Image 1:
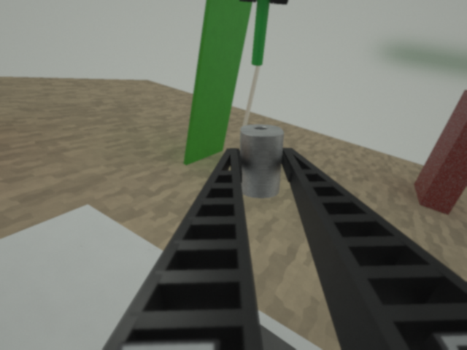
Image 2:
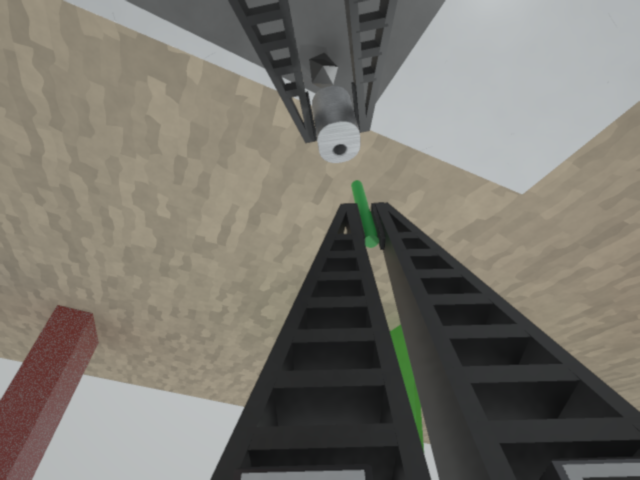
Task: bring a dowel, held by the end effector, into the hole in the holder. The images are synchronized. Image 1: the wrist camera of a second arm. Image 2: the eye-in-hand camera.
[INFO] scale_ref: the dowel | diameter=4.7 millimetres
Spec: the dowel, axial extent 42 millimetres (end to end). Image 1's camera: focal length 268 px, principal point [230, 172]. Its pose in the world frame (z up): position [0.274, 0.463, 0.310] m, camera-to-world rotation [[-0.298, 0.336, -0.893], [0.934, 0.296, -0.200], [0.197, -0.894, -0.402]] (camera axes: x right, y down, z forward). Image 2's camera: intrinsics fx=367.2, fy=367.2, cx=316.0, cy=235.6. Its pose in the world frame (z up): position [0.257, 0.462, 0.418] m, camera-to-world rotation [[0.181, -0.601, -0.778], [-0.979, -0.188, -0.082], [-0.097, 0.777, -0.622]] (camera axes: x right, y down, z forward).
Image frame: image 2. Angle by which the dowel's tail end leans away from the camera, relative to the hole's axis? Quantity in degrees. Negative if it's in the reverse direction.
-20

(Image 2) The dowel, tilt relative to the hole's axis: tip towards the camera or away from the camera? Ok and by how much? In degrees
20° away

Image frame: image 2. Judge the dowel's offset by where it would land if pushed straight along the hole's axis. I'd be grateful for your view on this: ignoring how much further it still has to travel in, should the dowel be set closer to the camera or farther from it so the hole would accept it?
farther

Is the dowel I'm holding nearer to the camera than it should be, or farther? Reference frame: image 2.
It's nearer than it should be.
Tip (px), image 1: [256, 63]
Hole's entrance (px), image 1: [260, 127]
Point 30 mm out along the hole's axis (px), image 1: [264, 58]
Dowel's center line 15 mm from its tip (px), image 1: [261, 23]
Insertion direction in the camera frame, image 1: [-0.01, 0.92, 0.38]
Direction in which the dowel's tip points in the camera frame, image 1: [-0.04, 0.74, 0.67]
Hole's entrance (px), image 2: [339, 150]
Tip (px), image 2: [356, 185]
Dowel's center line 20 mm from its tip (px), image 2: [362, 208]
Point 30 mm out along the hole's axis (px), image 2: [349, 196]
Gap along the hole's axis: 27.8 mm
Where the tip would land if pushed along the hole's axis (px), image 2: [346, 142]
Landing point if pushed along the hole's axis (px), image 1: [254, 129]

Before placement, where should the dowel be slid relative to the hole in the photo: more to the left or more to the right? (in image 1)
It should be slid more to the right.

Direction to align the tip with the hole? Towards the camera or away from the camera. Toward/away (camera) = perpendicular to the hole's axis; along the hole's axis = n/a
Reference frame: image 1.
Away

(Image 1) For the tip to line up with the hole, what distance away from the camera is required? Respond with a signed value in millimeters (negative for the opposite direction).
3.9
